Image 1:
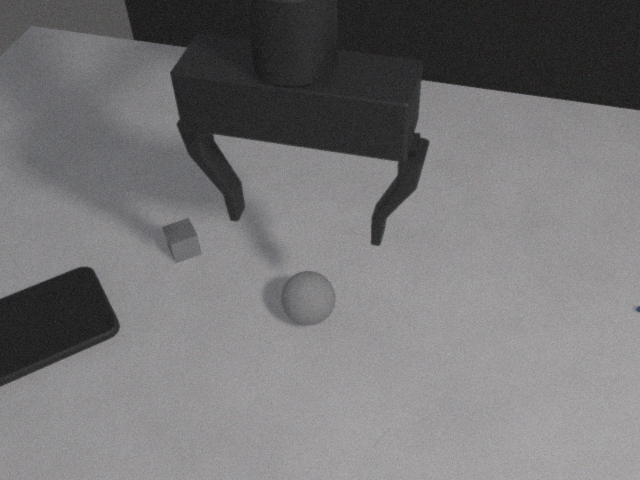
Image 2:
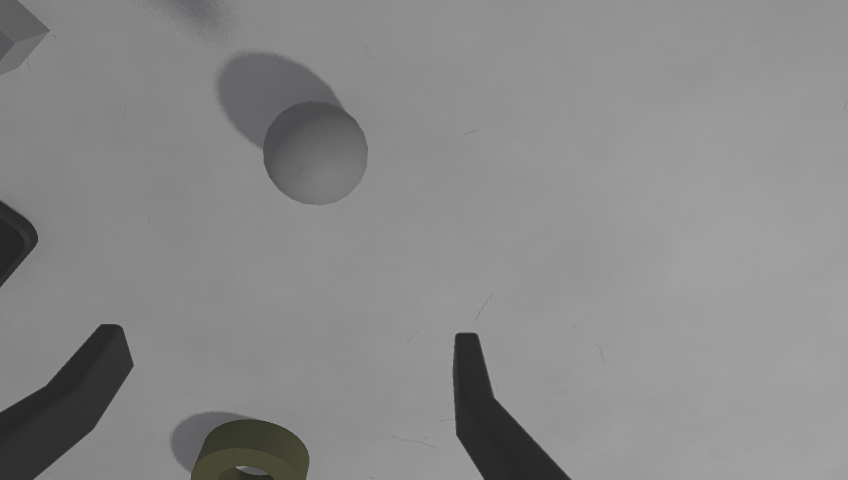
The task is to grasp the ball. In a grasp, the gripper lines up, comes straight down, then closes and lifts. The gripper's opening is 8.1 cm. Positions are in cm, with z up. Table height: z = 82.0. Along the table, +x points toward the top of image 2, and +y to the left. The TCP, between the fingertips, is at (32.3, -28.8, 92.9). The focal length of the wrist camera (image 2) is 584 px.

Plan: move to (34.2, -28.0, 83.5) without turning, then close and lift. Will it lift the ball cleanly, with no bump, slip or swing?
Yes
